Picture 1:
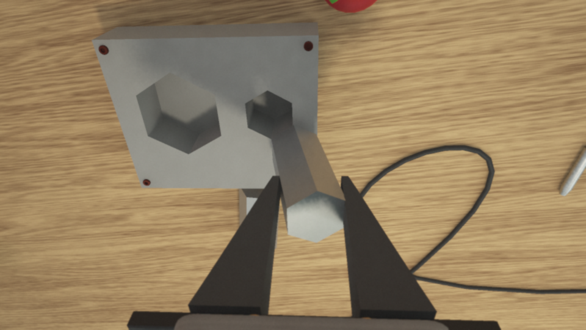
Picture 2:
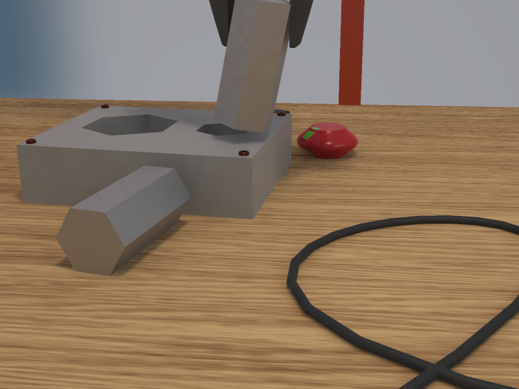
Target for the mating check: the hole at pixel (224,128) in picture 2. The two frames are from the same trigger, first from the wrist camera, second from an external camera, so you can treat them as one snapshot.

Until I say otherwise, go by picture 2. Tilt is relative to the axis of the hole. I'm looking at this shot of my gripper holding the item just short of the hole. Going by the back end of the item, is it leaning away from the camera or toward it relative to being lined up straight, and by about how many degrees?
Toward the camera, 3°
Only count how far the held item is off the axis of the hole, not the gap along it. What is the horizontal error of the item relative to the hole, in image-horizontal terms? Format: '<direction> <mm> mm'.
right 10.1 mm
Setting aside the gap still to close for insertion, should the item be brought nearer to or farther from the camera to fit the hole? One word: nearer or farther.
farther
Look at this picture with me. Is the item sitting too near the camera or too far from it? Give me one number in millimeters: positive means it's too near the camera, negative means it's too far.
+21.8 mm
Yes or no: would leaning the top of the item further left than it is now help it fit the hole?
yes
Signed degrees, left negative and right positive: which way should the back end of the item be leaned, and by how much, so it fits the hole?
-11°
